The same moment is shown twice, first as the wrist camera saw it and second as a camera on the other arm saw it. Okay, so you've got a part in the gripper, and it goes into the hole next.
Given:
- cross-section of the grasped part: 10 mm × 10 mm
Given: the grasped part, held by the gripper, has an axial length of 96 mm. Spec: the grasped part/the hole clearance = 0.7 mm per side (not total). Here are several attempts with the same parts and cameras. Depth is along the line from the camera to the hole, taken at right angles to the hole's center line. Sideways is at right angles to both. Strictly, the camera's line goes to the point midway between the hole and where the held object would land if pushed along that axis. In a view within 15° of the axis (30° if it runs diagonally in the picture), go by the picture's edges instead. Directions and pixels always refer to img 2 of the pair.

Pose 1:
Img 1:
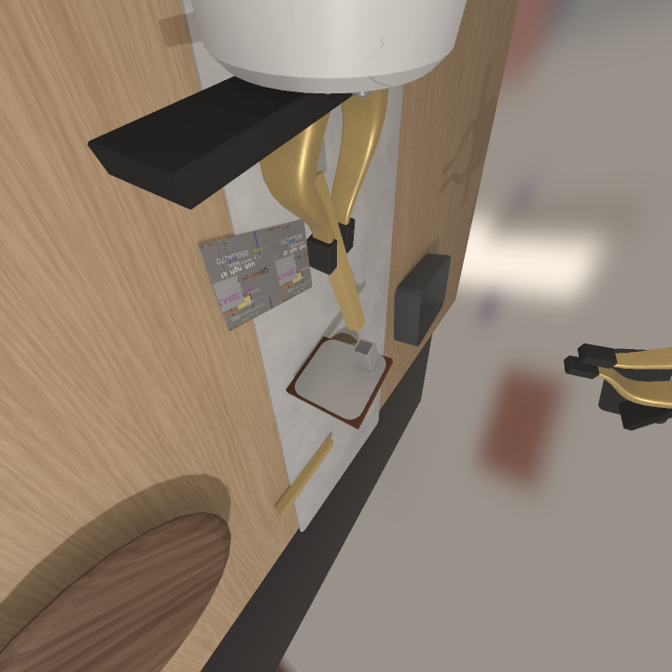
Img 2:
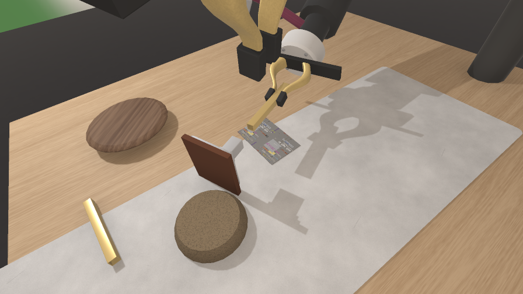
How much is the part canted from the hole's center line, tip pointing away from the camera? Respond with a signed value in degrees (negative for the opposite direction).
0
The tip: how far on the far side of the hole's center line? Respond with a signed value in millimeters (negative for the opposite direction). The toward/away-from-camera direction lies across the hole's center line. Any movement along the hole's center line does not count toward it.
0.0
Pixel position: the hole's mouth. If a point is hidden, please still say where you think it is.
(237, 141)
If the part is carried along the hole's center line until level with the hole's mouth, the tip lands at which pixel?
(237, 141)

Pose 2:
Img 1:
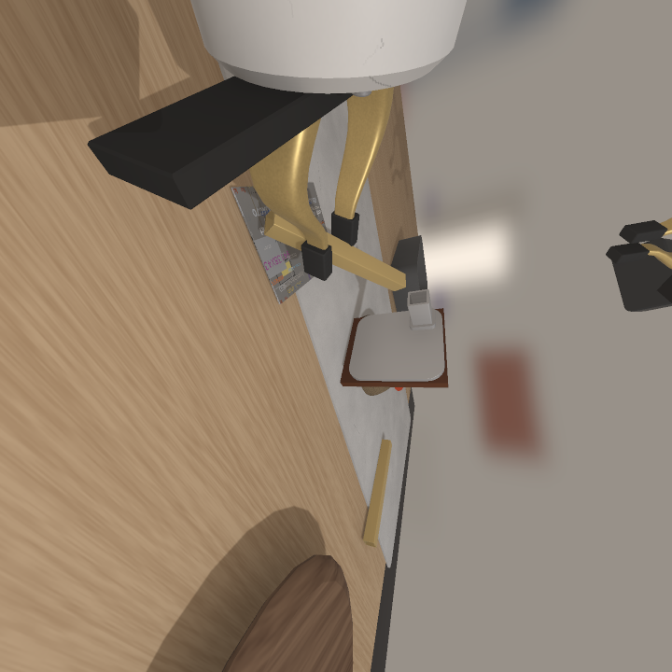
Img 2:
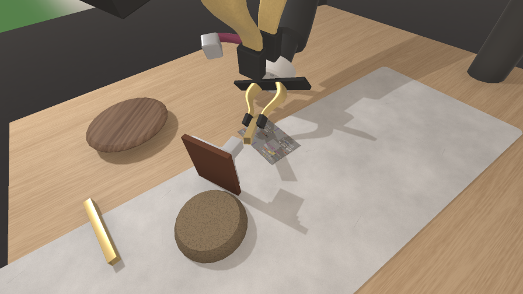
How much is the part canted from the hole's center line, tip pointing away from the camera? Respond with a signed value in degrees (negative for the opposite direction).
-34
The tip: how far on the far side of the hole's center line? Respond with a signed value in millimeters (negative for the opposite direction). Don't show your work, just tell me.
7.5
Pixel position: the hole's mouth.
(237, 141)
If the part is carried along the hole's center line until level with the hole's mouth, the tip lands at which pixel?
(240, 148)

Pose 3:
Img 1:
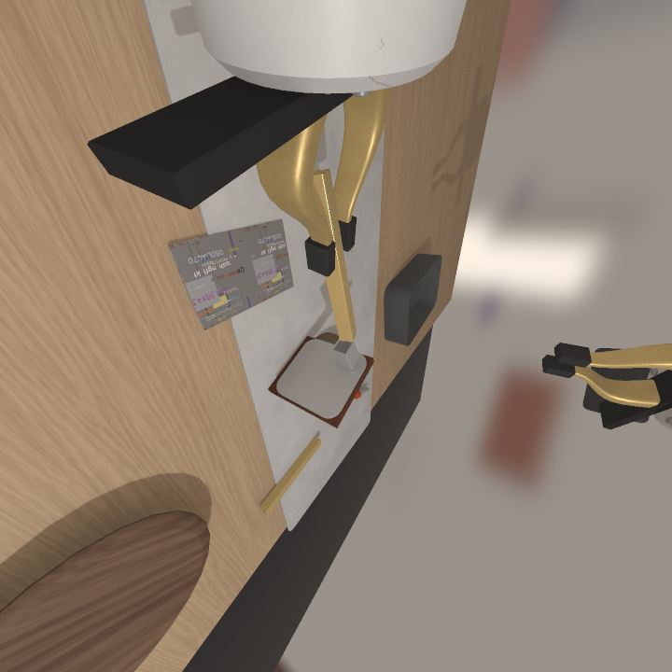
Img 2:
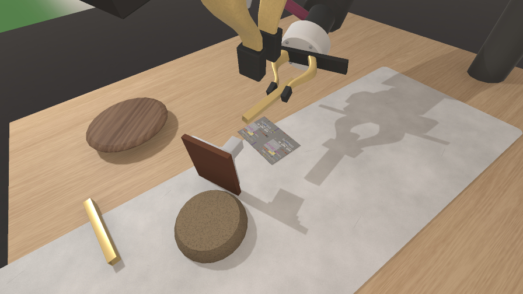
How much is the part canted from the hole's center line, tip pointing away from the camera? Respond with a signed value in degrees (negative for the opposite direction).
6
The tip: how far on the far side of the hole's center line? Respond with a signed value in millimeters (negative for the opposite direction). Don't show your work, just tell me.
-9.1
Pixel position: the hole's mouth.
(237, 141)
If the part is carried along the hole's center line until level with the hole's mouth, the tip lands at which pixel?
(233, 132)

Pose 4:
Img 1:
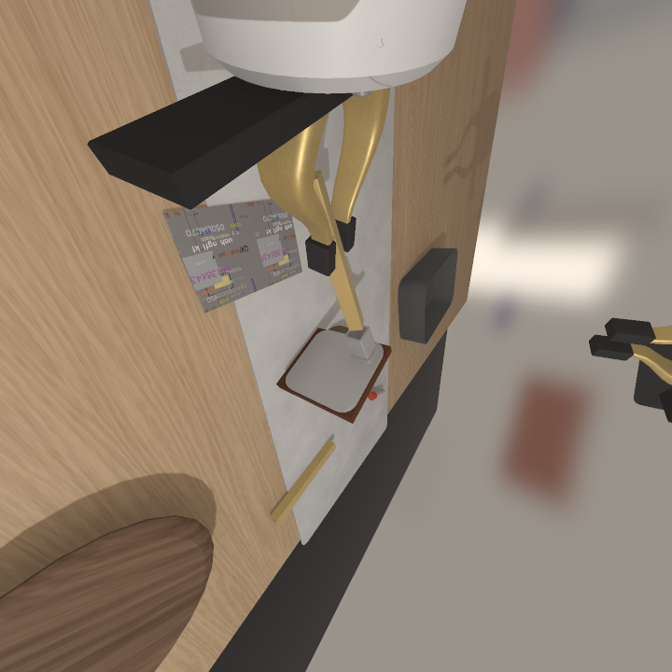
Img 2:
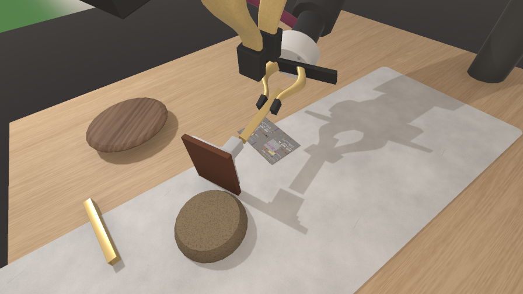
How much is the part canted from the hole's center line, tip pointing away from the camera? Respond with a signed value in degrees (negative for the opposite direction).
3
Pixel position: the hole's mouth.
(237, 141)
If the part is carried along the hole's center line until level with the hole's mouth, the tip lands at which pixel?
(239, 142)
